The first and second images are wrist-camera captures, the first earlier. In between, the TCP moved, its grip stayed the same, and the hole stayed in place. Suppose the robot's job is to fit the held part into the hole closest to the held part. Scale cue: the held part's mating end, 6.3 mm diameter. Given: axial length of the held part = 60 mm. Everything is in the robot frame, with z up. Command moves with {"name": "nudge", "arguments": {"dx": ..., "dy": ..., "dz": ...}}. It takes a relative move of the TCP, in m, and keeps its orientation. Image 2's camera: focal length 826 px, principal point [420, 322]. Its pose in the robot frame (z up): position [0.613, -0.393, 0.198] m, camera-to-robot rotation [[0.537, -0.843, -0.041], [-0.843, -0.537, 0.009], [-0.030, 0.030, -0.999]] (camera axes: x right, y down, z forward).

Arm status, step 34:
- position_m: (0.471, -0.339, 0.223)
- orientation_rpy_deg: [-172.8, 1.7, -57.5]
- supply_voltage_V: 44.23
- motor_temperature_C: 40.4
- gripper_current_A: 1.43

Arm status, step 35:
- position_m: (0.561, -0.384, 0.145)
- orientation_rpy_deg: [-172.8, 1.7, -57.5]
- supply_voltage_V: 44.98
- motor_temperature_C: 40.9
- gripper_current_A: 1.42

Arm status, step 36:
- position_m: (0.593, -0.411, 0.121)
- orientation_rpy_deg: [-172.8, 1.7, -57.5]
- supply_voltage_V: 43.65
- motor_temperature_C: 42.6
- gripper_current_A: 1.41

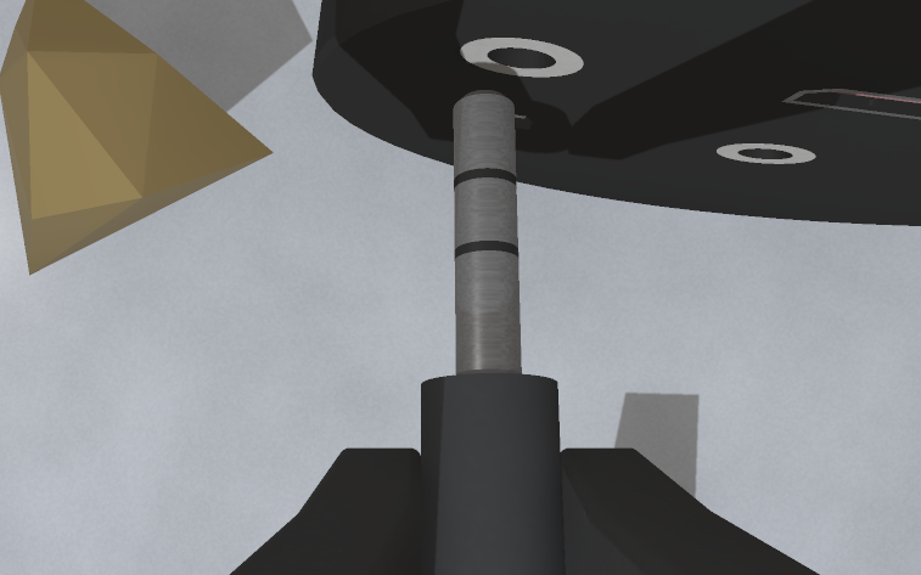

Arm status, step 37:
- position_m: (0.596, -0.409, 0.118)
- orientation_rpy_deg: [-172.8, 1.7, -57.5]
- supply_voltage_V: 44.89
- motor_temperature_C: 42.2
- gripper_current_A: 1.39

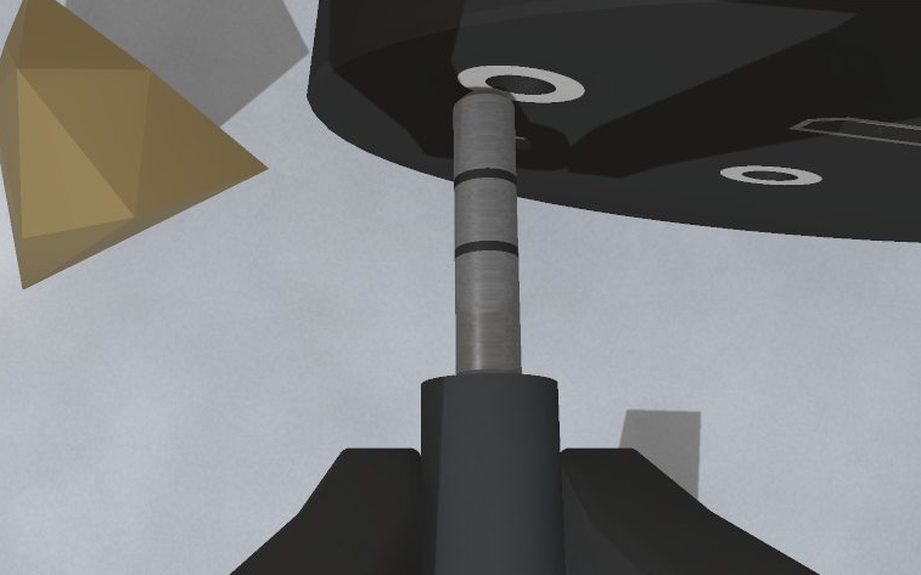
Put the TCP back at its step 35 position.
{"name": "nudge", "arguments": {"dx": -0.035, "dy": 0.025, "dz": 0.027}}
